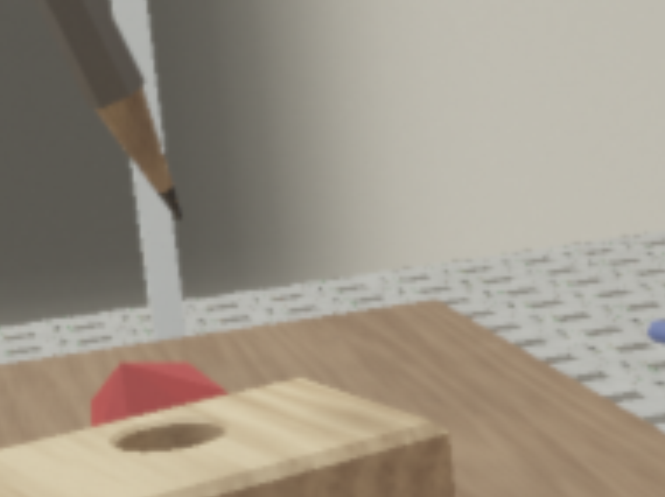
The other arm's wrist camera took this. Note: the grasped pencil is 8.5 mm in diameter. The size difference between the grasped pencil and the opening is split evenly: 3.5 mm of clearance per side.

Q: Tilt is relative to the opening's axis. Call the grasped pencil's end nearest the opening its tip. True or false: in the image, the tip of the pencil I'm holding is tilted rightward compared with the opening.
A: True
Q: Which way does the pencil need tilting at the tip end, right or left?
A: Left
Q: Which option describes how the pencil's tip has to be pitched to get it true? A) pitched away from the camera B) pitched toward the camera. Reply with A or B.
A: B
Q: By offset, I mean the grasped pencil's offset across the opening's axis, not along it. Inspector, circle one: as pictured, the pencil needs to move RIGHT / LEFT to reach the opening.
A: Left
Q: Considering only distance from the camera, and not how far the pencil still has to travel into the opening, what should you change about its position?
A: Move it closer to the camera
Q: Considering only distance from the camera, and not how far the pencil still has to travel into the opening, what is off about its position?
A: It is too far from the camera
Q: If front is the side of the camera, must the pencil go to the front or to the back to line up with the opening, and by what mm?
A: To the front, 6.0 mm.
